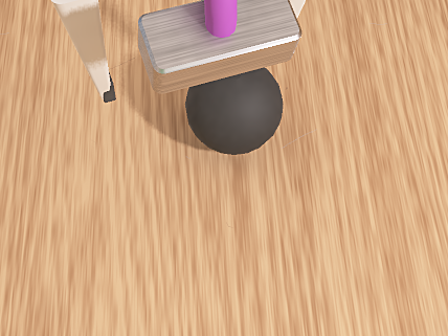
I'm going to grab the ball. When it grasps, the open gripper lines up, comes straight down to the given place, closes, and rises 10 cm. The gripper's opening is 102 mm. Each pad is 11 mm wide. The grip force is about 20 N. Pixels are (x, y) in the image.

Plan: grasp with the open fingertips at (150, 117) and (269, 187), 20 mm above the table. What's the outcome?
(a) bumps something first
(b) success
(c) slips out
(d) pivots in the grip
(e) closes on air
c
